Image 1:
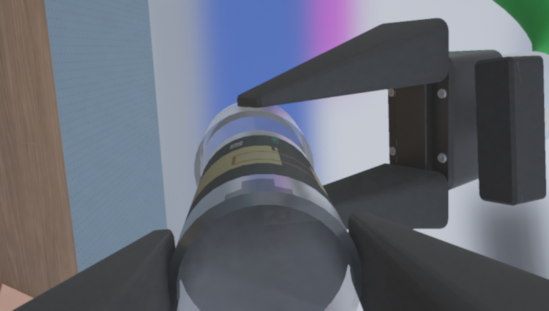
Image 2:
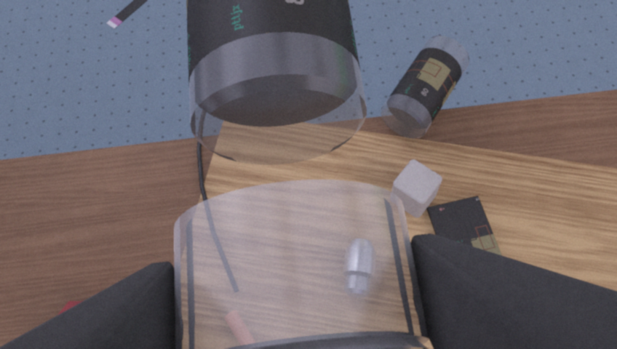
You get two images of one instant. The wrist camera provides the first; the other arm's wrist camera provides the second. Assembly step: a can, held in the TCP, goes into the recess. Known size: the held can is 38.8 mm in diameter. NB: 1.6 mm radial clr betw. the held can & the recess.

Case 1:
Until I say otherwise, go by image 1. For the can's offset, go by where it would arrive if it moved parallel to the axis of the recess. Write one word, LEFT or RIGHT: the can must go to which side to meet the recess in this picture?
LEFT
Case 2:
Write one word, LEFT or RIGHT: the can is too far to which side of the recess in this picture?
RIGHT
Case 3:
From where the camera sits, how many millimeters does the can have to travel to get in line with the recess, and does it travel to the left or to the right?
1 mm, to the left
